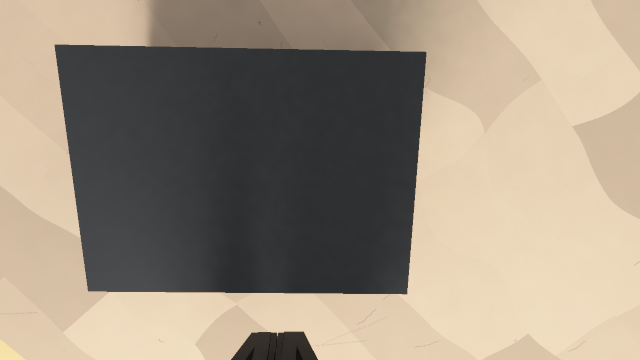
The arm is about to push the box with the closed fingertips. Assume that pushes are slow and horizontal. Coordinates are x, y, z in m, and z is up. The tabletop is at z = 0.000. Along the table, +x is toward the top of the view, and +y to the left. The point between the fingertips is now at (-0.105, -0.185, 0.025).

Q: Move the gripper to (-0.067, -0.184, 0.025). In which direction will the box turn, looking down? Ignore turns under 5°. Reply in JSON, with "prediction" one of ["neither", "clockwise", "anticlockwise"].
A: {"prediction": "neither"}
